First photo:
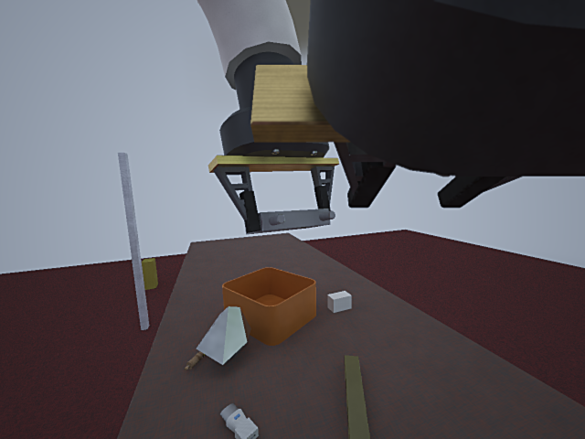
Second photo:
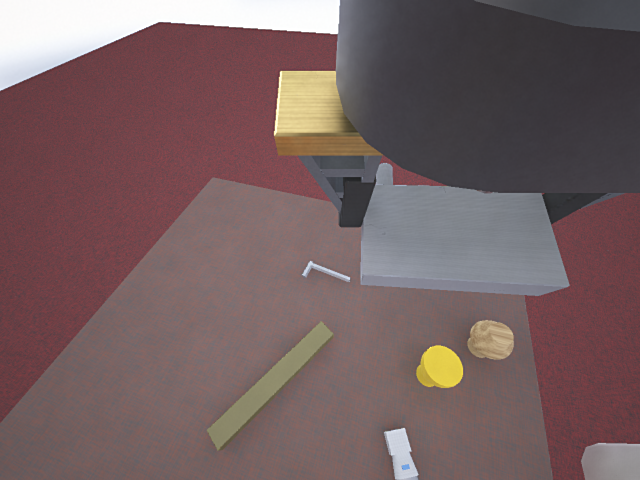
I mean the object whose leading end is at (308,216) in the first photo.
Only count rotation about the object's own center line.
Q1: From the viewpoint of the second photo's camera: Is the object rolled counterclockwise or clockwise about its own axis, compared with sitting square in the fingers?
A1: counterclockwise

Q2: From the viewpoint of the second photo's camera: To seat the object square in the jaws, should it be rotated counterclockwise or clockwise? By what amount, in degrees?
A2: 4.6° clockwise

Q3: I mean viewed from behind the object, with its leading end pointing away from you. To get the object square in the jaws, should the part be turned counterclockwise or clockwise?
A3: clockwise

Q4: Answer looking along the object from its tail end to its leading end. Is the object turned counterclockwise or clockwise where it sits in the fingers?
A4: counterclockwise

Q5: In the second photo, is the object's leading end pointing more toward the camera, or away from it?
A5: away
